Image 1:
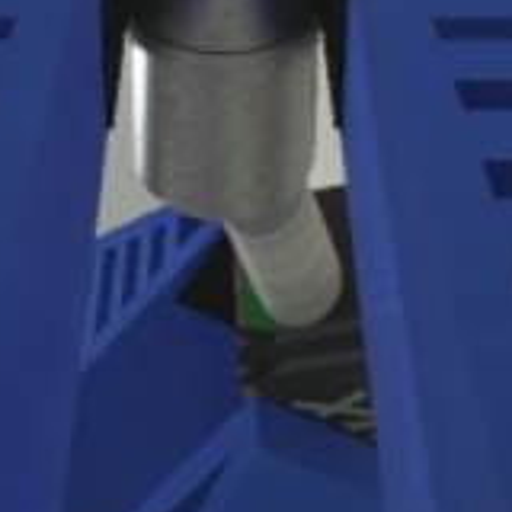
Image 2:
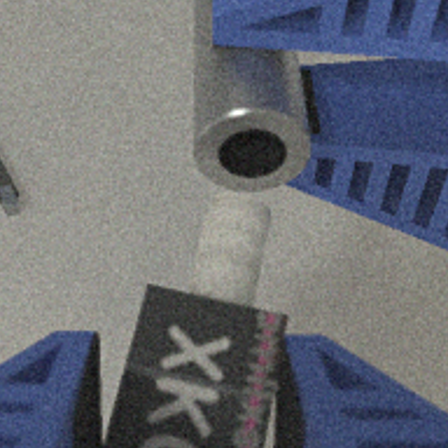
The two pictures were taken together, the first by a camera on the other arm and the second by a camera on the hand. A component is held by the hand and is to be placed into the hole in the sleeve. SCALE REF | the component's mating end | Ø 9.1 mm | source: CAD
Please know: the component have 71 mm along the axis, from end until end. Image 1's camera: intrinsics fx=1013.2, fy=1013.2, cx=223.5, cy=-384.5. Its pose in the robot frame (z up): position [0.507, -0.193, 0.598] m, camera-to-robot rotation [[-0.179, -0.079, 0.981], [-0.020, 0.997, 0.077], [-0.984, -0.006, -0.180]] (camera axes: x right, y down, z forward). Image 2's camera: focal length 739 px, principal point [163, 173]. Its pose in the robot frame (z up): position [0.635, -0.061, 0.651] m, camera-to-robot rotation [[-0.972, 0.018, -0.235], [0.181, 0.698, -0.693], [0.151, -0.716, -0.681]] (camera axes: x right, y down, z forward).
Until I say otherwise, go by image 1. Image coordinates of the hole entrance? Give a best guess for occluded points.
[224, 146]
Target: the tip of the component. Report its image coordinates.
[261, 190]
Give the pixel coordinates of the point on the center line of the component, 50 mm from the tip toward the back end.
[360, 421]
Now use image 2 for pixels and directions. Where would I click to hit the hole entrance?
[252, 154]
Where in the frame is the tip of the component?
[241, 207]
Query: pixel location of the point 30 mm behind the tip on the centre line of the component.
[193, 418]
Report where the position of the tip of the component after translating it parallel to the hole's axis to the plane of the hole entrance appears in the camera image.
[239, 171]
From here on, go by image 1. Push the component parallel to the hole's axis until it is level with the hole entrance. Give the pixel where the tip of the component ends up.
[262, 131]
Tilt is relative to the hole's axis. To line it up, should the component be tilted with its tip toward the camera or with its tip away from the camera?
Tilt it 14° with its tip away from the camera.
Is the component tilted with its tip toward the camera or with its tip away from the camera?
It's tilted 14° with its tip toward the camera.
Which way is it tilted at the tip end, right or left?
left
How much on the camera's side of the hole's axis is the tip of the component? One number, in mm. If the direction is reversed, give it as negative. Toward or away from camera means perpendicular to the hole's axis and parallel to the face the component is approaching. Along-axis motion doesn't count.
-2
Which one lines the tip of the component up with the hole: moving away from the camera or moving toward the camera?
toward
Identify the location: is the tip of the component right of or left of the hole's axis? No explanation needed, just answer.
right
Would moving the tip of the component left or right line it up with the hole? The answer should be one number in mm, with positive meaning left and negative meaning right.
4
